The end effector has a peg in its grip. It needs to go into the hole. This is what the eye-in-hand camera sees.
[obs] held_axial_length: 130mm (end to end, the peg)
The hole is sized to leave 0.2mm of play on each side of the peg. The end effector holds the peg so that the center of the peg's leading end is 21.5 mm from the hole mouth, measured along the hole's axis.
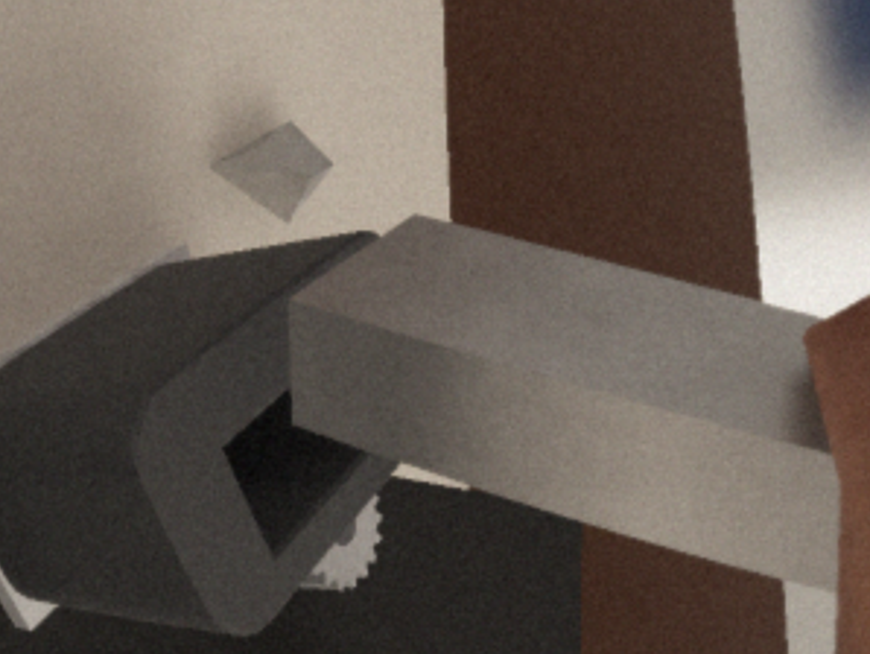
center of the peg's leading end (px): [356, 312]
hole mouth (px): [309, 442]
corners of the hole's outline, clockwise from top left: [226, 447], [343, 342], [378, 438], [275, 553]
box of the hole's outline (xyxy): [226, 342, 378, 553]
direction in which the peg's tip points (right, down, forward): [-0.95, -0.24, 0.19]
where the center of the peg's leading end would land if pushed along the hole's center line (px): [258, 322]
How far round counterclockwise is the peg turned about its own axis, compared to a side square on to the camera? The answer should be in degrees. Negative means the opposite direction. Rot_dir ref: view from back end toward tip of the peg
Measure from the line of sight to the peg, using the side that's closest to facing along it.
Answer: 31.7
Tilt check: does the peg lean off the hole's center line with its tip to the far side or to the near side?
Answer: near side
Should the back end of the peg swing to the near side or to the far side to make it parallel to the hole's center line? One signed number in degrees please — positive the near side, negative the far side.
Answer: 9.2
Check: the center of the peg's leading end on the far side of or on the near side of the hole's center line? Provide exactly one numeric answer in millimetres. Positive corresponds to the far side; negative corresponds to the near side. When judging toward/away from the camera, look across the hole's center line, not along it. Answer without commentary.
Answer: -12
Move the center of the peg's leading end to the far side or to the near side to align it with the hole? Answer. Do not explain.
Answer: far side
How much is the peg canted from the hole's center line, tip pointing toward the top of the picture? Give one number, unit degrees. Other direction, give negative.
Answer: 19.6
